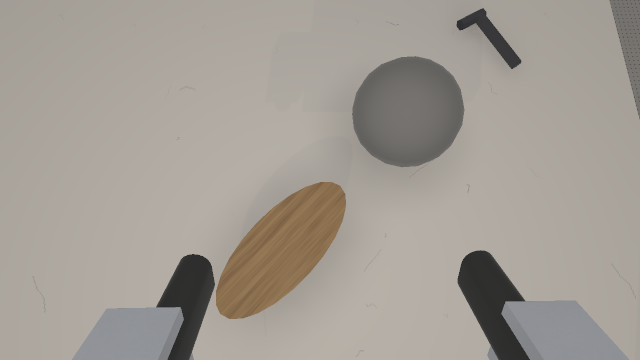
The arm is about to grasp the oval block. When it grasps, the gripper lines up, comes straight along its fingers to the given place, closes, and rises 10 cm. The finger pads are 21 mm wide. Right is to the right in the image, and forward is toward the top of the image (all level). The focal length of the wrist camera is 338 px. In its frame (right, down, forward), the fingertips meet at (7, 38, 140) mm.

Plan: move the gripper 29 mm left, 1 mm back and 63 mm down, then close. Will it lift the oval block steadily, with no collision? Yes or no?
No
